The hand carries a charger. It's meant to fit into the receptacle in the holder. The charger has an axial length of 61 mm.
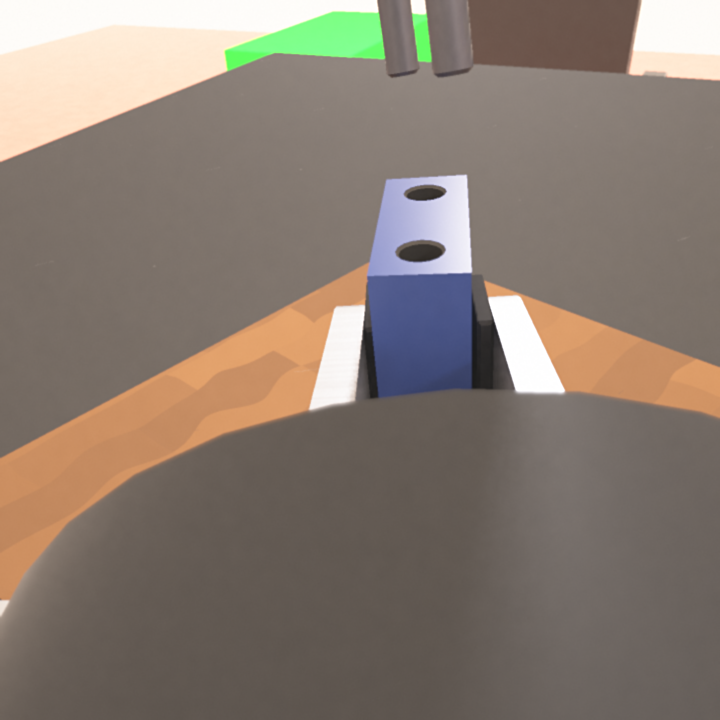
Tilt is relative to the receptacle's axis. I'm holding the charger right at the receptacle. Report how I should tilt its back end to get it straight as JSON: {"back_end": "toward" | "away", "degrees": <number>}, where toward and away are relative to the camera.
{"back_end": "toward", "degrees": 10}

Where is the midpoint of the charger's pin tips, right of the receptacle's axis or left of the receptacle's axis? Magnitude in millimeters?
right, 1.1 mm

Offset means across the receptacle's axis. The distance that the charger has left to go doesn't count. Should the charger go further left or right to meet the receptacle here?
left

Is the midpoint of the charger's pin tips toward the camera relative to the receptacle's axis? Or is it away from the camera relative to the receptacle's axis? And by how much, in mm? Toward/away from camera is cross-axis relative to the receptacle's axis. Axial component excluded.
away, 0.2 mm

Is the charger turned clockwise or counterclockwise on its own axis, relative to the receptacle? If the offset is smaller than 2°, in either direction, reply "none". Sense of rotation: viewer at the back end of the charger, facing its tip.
counterclockwise
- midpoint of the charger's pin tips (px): (426, 75)
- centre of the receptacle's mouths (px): (422, 219)
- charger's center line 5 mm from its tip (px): (420, 29)
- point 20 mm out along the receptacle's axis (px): (416, 61)
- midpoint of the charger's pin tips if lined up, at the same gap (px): (416, 76)
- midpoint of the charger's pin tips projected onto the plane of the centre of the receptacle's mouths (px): (431, 218)
